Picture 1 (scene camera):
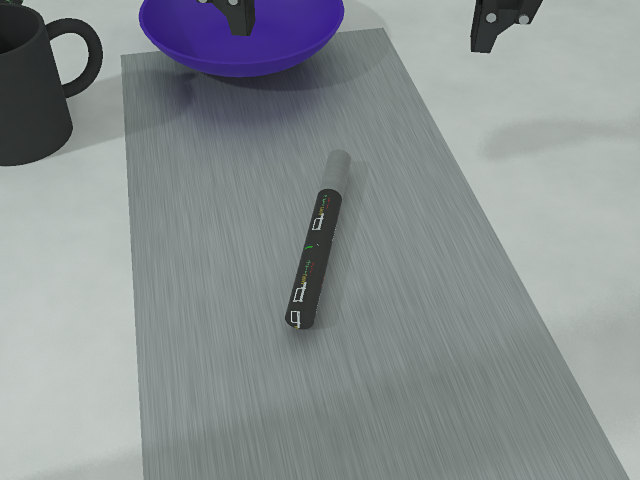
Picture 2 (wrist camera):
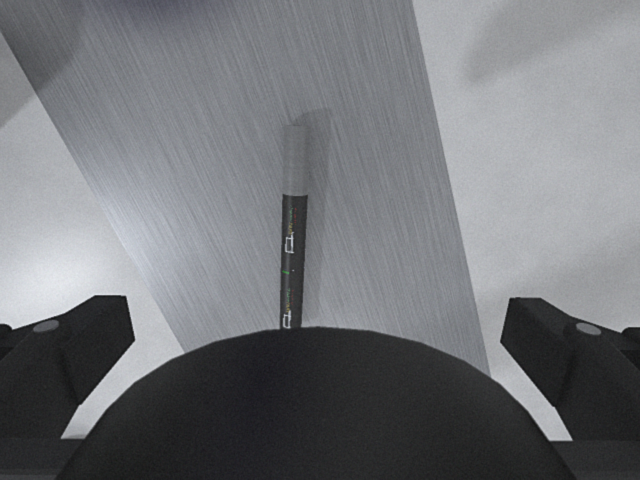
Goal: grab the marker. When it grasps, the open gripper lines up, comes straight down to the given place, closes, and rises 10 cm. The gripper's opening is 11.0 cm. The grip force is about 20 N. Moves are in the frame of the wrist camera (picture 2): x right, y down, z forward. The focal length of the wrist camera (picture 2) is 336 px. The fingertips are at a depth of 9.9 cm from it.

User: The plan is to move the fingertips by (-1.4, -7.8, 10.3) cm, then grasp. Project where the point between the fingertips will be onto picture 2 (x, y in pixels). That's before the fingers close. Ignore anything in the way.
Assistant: (296, 149)

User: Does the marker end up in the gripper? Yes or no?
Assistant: Yes

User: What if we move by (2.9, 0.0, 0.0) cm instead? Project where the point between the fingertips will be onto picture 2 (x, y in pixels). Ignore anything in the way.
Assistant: (415, 319)

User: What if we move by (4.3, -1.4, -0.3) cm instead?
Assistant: (467, 274)
